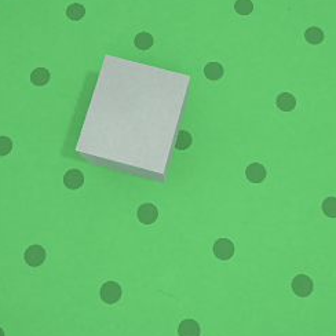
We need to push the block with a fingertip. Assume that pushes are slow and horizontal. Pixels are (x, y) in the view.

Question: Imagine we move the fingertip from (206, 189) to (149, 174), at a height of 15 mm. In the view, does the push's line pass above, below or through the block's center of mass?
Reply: Below it

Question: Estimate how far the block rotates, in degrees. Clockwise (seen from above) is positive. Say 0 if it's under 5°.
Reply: 28
